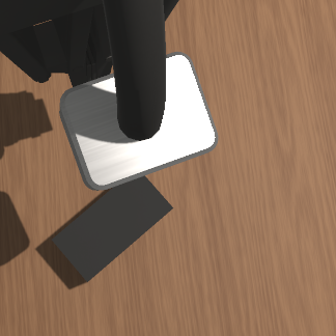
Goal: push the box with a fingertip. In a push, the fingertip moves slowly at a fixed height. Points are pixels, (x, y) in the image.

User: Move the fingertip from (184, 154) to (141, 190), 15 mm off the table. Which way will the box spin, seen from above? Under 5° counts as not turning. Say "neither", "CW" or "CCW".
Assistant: neither
